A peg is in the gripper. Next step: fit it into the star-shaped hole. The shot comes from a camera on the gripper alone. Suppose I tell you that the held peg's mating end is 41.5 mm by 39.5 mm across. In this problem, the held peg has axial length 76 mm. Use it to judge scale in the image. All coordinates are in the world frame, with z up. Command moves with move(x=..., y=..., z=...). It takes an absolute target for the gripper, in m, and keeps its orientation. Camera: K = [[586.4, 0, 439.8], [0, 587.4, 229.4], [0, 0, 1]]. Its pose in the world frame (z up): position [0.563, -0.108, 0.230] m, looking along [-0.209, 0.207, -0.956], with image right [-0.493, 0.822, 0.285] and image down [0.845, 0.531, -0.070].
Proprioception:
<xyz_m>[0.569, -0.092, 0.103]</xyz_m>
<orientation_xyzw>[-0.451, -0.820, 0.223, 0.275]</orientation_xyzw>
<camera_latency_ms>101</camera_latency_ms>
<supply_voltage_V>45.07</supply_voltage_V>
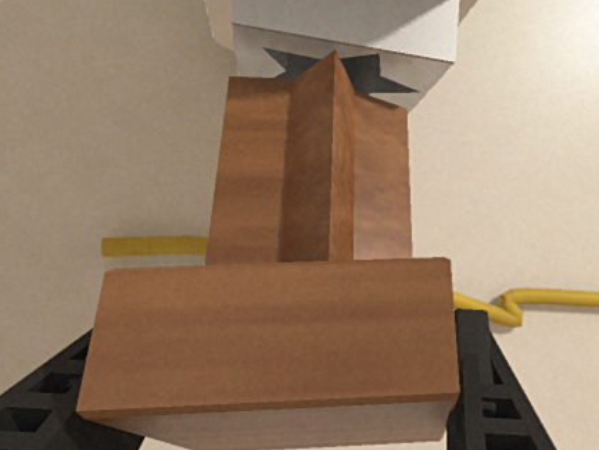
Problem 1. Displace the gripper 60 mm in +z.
move(x=0.569, y=-0.092, z=0.163)

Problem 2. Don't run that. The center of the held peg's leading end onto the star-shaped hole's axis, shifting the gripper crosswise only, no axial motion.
move(x=0.567, y=-0.088, z=0.100)
